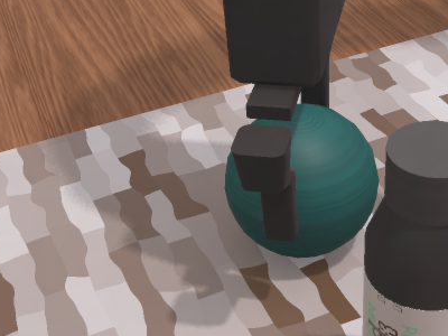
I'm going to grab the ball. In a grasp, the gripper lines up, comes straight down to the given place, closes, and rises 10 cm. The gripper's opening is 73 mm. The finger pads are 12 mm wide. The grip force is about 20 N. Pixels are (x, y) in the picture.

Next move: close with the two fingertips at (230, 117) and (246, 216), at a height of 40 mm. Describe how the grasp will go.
It slips out as the fingers close.
